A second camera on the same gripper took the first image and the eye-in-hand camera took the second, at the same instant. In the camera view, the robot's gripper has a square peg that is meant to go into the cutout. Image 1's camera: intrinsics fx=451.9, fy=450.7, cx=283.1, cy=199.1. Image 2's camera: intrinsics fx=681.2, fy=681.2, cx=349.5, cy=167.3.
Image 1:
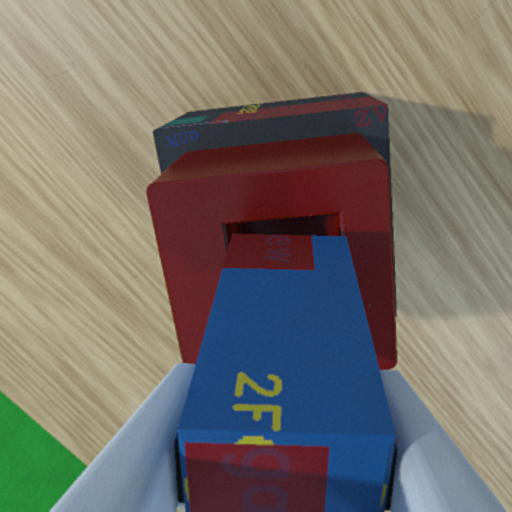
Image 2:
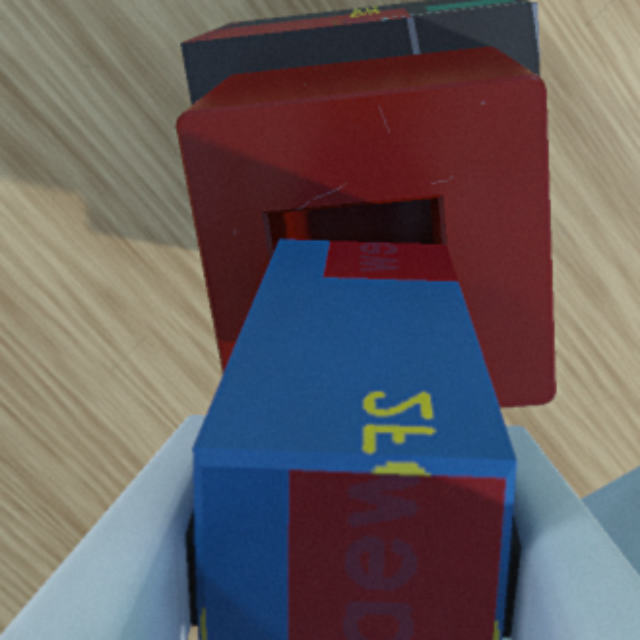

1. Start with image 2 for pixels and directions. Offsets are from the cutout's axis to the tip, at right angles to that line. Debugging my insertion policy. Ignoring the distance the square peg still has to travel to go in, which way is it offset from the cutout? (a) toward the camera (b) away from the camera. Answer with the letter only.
b

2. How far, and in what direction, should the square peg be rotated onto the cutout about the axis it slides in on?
8 degrees counterclockwise

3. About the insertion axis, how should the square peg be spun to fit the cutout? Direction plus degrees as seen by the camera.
CCW 8°

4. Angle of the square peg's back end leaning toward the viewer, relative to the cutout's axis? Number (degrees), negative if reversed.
+4

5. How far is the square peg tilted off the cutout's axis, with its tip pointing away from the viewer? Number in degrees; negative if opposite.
+4
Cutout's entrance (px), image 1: [288, 271]
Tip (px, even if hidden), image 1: [288, 281]
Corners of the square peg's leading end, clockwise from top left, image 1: [236, 235], [341, 238], [335, 324], [238, 321]
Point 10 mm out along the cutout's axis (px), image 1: [287, 286]
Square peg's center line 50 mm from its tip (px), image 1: [285, 416]
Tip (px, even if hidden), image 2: [360, 317]
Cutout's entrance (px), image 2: [361, 285]
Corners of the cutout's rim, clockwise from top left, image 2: [266, 215], [438, 199], [451, 352], [290, 365]
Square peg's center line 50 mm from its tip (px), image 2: [354, 478]
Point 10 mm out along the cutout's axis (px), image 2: [360, 308]
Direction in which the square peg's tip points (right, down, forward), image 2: [0.03, -0.21, 0.98]
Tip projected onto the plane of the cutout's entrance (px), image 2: [361, 293]
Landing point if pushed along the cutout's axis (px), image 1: [288, 266]
